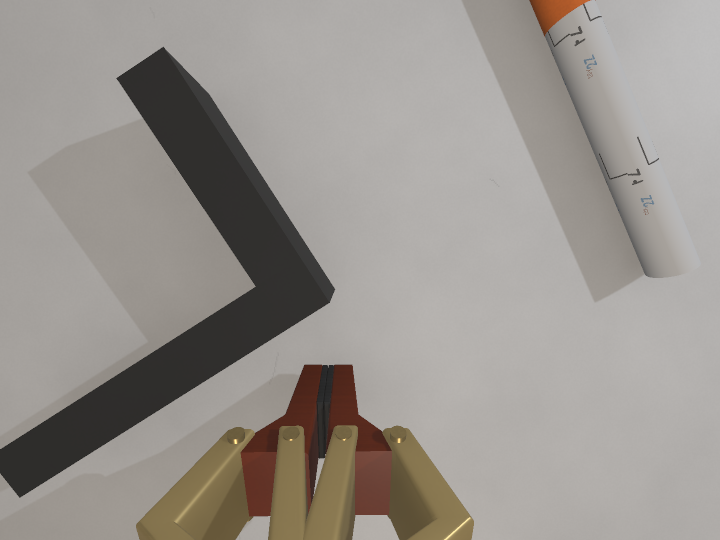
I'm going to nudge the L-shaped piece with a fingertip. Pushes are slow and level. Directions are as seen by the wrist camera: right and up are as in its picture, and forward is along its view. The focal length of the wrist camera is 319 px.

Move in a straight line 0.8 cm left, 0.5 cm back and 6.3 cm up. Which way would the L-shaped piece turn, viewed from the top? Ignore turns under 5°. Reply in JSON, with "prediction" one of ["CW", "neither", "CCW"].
{"prediction": "CCW"}

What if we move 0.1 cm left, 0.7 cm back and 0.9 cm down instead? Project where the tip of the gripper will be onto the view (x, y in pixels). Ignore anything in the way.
(324, 421)
